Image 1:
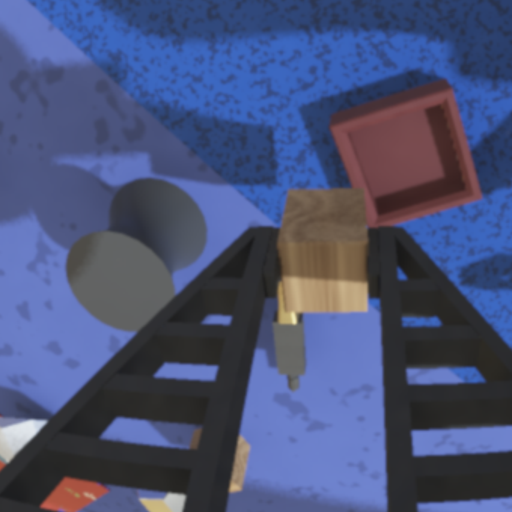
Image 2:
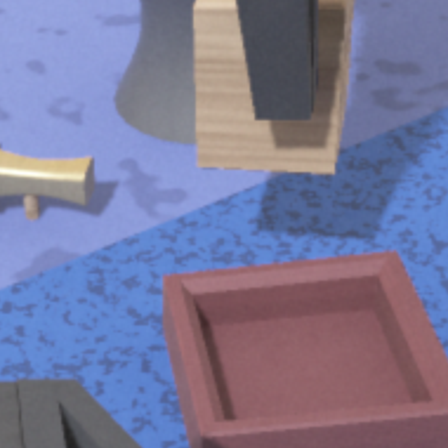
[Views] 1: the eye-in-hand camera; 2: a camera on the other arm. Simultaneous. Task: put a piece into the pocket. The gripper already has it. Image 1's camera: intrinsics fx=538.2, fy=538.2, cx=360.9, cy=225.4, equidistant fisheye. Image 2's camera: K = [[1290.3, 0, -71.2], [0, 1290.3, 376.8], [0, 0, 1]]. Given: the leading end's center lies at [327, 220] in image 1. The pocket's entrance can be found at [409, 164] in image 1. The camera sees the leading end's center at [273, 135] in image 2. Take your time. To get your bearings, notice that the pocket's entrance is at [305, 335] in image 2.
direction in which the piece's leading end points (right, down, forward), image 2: [0.16, 0.71, 0.69]
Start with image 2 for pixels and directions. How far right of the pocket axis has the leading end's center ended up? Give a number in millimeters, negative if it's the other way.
-5
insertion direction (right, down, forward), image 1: [0.01, -0.48, 0.88]
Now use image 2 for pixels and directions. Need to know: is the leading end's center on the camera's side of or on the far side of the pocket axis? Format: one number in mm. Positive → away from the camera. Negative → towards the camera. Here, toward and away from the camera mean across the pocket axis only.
+19
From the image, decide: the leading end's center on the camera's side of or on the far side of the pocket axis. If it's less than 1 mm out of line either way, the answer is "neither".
far side
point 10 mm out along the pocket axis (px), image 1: [412, 181]
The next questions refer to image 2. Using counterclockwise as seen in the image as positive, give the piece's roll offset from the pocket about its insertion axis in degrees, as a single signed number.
-18.9
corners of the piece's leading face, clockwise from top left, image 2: [221, 99], [342, 103], [330, 174], [201, 168]
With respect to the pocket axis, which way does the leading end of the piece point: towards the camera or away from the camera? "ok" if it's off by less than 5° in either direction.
ok
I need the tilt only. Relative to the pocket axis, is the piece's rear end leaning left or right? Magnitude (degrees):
left, 1.5°
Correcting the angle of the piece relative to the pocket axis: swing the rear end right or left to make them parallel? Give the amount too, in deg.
right, 1.5°
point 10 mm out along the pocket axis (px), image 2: [312, 267]
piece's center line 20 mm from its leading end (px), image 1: [324, 275]
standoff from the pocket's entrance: 15 mm
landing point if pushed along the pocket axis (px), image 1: [331, 190]
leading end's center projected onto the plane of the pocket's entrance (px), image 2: [267, 238]
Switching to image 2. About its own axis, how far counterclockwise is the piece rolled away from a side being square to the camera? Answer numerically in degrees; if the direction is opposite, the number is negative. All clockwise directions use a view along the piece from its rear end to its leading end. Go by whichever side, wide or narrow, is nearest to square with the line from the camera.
-6.4
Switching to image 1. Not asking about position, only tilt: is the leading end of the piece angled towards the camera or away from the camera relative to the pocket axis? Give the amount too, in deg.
towards, 1.4°
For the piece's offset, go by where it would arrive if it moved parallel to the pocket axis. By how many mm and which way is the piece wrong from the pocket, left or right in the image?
18 mm left
